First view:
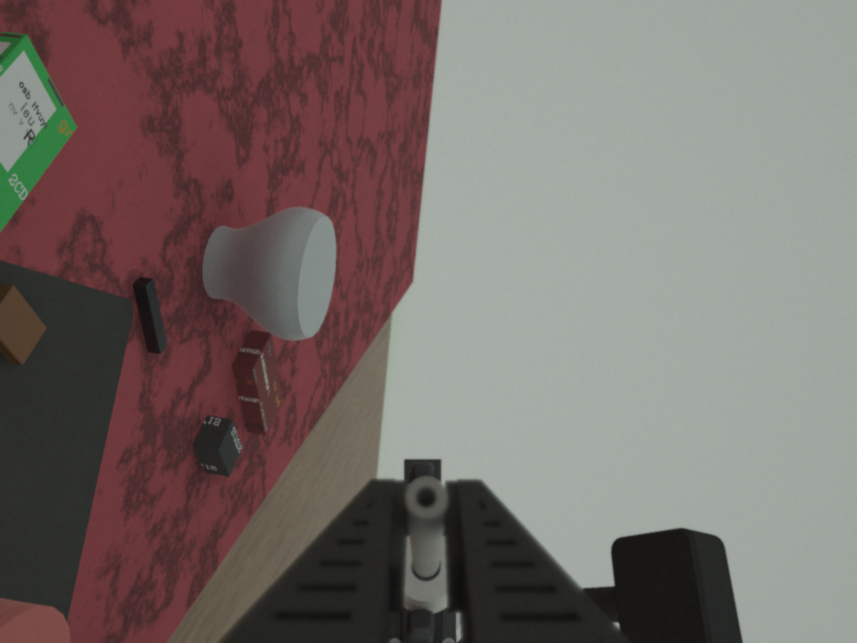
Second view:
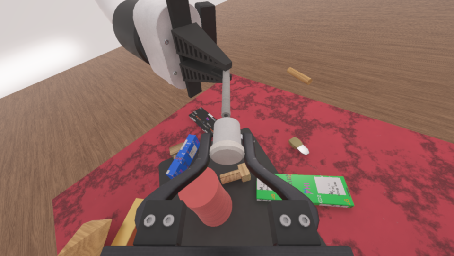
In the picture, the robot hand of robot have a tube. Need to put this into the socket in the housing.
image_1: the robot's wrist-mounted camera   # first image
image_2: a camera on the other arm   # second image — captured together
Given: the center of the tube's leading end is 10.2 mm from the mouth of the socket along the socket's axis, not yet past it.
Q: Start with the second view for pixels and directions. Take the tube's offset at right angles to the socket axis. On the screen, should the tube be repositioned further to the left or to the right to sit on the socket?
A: It should be repositioned further to the right.
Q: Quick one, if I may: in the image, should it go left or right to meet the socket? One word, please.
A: right
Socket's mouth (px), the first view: [425, 565]
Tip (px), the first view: [426, 562]
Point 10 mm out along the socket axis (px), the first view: [425, 559]
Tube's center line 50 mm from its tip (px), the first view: [426, 524]
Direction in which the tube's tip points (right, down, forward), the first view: [0.00, 0.46, 0.89]
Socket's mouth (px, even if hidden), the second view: [226, 126]
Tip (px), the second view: [225, 115]
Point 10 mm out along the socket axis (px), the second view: [226, 115]
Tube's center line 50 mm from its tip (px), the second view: [226, 77]
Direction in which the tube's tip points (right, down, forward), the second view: [0.00, 0.76, -0.65]
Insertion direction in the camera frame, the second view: [0.00, 0.76, -0.65]
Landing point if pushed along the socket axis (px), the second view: [225, 126]
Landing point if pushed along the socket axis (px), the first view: [425, 568]
